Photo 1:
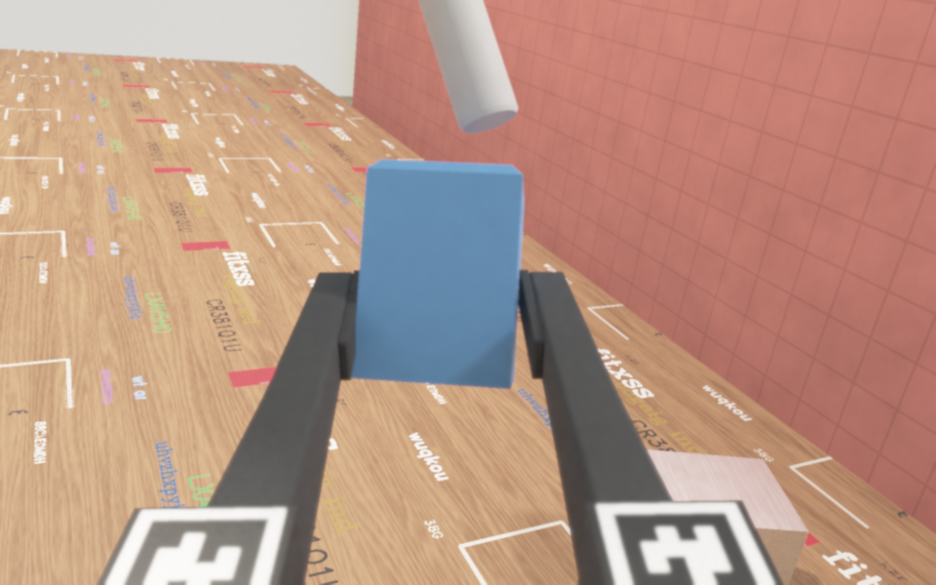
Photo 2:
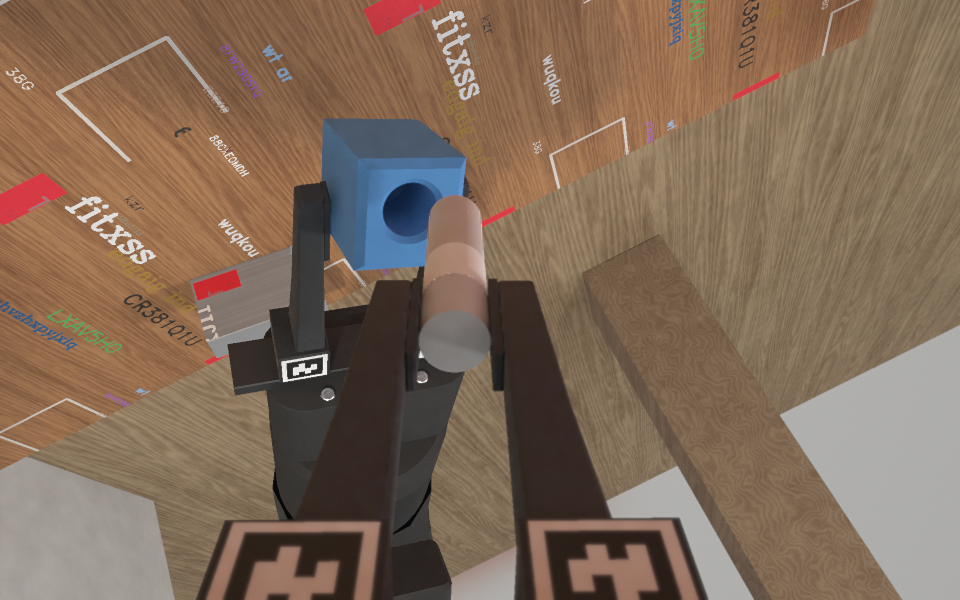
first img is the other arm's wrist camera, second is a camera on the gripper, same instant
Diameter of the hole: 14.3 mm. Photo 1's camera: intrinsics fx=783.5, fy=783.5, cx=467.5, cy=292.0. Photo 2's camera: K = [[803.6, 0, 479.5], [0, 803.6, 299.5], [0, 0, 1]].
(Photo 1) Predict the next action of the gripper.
Swing the held test tube's tail end 21° to the right, pivoting on its tip. Move the held test tube 6.6 mm to the left and 2.1 mm toward the viewer. Then guide it straight in.
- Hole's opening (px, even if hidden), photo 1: (452, 178)
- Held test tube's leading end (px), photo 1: (490, 122)
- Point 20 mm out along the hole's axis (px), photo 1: (459, 78)
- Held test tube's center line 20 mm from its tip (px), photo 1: (459, 29)
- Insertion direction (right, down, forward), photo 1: [-0.06, 1.00, -0.07]
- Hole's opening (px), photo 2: (412, 212)
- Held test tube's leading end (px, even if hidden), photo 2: (455, 218)
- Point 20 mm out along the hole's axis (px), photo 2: (439, 242)
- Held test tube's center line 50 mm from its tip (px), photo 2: (454, 318)
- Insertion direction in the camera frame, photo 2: [-0.38, -0.44, 0.81]
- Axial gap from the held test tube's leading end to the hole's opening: 12.4 mm
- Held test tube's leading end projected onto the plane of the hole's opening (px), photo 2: (437, 200)
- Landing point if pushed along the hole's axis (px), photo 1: (486, 183)
